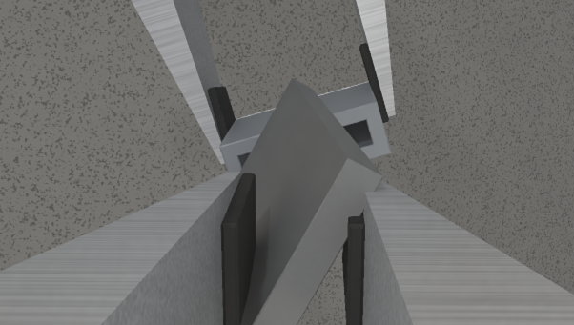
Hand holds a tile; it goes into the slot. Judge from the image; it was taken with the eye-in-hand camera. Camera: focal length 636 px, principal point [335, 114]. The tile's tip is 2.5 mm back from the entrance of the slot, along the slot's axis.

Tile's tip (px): [269, 140]
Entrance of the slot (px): [305, 150]
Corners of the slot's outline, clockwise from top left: [237, 156], [366, 120], [373, 144], [245, 180]
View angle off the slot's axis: 16°
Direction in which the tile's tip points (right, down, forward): [-0.17, -0.20, 0.97]
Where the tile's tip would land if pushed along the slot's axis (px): [270, 138]
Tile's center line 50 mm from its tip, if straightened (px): [248, 203]
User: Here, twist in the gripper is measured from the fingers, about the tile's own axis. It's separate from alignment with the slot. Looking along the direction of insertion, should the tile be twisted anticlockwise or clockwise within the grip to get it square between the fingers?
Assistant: anticlockwise
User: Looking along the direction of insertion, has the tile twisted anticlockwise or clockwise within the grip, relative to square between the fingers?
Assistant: clockwise
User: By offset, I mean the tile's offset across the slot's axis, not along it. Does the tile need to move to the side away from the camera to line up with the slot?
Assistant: Yes
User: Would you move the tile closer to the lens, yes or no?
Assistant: No
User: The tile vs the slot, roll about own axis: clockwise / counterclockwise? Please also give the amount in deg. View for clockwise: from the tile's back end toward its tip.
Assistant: Counterclockwise, 44°
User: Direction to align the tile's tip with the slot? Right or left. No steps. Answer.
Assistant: Right
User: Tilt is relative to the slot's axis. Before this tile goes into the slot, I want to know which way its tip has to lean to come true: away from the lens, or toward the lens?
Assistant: Toward the lens
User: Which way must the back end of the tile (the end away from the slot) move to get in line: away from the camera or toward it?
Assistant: Away from the camera
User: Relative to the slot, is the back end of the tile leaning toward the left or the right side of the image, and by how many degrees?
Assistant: Toward the right side, 8 degrees
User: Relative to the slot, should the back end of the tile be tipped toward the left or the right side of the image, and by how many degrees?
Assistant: Toward the left side, 8 degrees
